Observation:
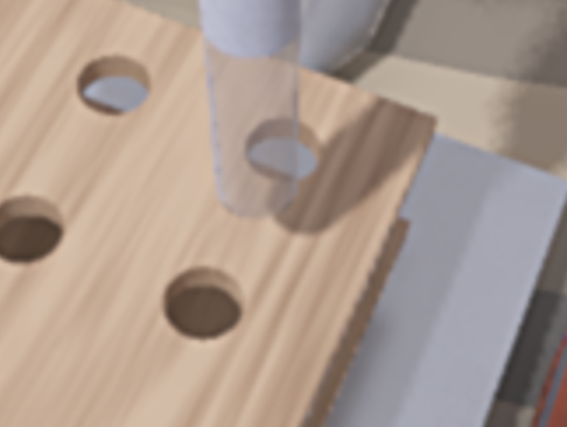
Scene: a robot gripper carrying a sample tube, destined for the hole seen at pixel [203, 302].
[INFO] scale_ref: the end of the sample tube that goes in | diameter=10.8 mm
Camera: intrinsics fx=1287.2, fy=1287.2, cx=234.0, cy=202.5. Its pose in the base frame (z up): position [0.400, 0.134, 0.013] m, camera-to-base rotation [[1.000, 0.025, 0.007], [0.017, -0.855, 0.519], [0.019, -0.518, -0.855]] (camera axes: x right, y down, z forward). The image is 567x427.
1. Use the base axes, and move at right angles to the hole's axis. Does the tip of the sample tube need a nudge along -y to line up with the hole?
yes
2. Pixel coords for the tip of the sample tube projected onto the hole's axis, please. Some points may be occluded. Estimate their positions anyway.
x=203, y=249
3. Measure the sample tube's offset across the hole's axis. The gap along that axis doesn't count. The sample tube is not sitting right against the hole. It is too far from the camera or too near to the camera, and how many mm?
Too far from the camera, by 9.6 mm.
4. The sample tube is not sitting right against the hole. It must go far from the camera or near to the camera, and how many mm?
Near to the camera, by 9.6 mm.
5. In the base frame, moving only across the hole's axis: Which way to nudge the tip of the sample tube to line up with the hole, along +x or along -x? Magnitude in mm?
6.8 mm -x
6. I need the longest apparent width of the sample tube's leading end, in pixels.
73
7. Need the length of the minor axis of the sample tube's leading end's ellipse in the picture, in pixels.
62
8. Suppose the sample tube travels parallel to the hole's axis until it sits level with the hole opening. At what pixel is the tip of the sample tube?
x=252, y=244
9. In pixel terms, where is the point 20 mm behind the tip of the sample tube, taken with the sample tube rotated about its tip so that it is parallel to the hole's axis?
x=262, y=99
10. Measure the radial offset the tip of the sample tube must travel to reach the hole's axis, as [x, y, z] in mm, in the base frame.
[-6.8, -9.5, 0.0]
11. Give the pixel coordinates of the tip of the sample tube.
x=256, y=188
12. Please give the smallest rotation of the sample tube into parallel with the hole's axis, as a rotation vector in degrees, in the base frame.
[0, 3, 0]
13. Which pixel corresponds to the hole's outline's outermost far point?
x=205, y=266
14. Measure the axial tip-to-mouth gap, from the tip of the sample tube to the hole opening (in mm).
15.1
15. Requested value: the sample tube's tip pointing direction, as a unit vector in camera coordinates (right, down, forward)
[0.03, 0.52, 0.86]
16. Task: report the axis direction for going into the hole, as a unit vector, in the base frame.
[0.00, 0.00, -1.00]
